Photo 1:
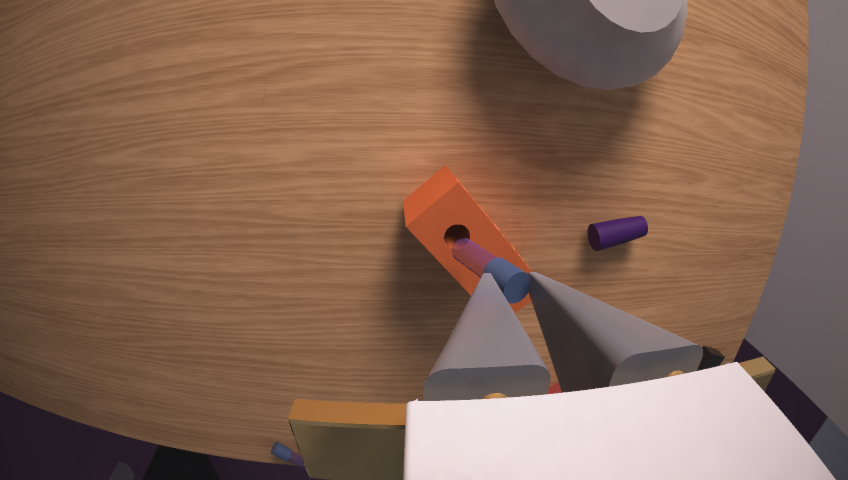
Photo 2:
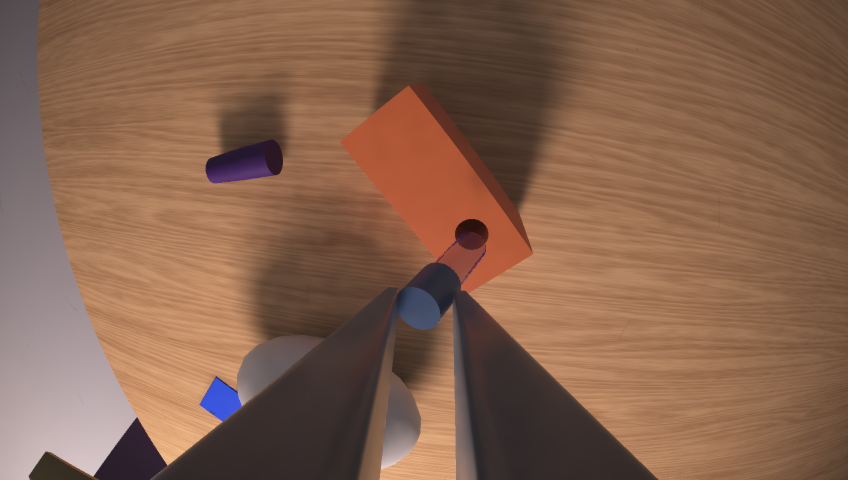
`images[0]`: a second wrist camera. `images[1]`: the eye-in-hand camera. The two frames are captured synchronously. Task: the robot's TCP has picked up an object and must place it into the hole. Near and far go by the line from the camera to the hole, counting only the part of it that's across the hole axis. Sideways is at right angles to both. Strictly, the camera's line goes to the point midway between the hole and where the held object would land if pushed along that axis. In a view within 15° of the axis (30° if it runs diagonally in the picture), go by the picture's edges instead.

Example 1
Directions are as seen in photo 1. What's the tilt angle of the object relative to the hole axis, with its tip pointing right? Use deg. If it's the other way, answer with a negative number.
-18
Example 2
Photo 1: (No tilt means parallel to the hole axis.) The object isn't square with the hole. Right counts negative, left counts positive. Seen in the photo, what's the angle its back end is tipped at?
-18°
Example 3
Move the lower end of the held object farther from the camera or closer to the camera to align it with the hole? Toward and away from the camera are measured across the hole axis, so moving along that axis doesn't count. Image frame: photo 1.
Closer
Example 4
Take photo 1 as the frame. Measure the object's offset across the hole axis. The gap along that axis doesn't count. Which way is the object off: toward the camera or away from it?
Away from the camera, 1 mm.
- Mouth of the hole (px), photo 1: (457, 236)
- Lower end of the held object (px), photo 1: (461, 248)
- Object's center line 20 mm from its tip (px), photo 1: (489, 268)
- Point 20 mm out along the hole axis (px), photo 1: (465, 255)
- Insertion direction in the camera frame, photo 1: [-0.09, -0.36, 0.93]
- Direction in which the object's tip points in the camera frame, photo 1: [-0.42, -0.32, 0.85]
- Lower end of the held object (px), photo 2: (472, 245)
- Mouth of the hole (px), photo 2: (471, 234)
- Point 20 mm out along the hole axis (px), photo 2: (472, 263)
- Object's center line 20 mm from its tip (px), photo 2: (446, 275)
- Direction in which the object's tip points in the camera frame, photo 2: [0.42, -0.37, 0.83]
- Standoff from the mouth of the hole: 10 mm
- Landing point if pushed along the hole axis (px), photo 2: (472, 231)
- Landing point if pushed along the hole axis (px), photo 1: (456, 239)
